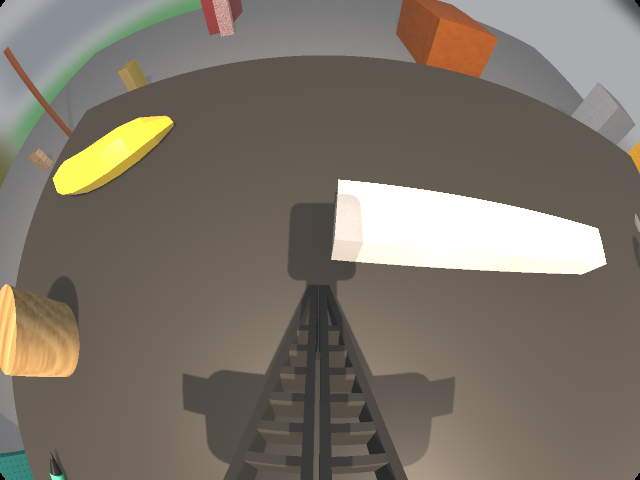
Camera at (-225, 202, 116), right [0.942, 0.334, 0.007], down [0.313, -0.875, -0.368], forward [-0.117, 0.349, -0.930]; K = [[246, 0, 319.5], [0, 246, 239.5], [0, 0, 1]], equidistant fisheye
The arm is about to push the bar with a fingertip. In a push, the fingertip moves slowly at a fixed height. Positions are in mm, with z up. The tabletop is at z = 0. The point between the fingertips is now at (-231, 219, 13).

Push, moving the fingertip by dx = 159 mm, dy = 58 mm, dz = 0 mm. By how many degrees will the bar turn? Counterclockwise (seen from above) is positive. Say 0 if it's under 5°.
0
